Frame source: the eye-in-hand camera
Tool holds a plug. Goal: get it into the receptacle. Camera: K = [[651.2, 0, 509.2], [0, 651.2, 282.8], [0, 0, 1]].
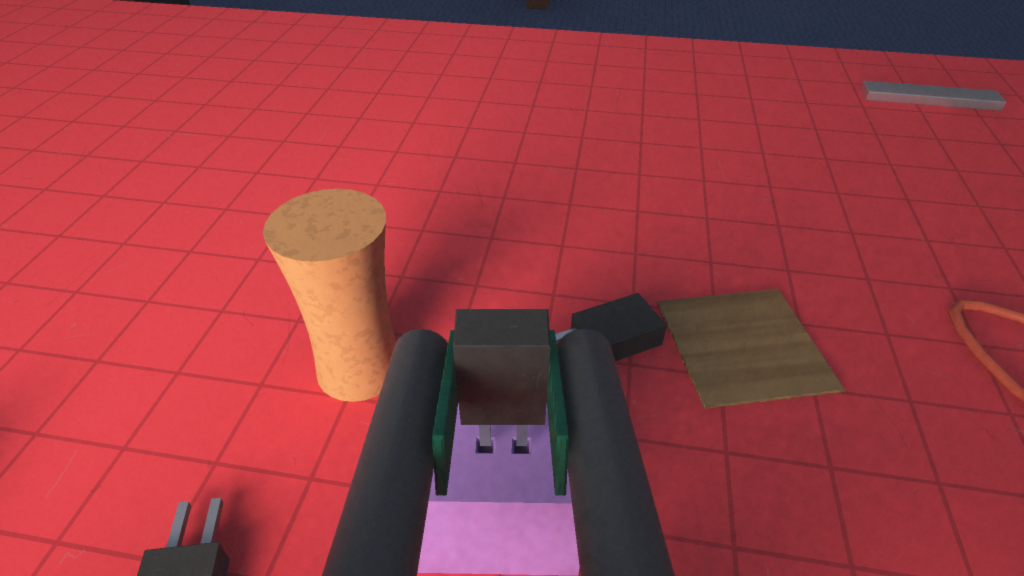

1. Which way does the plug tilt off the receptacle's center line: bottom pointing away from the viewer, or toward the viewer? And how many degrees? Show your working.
If it were straight, the plug would be seen about 34° from end-on
It's seen about 31° from end-on
Its upper end leans 34 - 31 = 3° toward the viewer, so its bottom points away from the viewer
=> Away, 3°

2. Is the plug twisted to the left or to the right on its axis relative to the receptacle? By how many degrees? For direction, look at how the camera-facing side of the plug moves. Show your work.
Across its bottom, its midline runs from [480, 441] to [527, 441]
Matched to the receptacle, that would run from [480, 440] to [527, 441]
So it's rolled about 1° to the right
=> Right, 1°

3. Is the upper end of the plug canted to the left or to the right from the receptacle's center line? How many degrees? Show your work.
Bottom at [503, 441]
30 mm back along its center line: [502, 358]
If it were straight, that would be at [502, 350]
The difference has a component of 0.4 px to the left
At about 5.27 px/mm, that's 0.4 / 5.27 = 0.1 mm
Its upper end leans asin(0.1 / 30) = 0° that way
=> 0°
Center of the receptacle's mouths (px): [503, 445]
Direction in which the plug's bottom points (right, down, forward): [0.00, 0.70, 0.72]
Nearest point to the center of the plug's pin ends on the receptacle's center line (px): [503, 441]
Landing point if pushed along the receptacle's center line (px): [503, 445]
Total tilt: 4°
